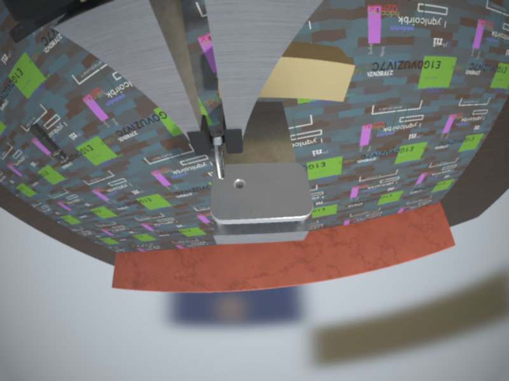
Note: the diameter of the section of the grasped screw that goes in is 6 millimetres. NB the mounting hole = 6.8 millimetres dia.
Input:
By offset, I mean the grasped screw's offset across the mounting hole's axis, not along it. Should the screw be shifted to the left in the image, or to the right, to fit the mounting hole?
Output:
It should be shifted to the right.
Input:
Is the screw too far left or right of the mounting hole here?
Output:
left
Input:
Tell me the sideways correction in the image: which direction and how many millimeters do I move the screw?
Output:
Right, 12 mm
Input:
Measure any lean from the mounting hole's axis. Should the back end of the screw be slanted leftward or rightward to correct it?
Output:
It should be slanted leftward.
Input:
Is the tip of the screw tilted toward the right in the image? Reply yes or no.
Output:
no
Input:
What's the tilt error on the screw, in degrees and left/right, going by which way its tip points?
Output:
3° left
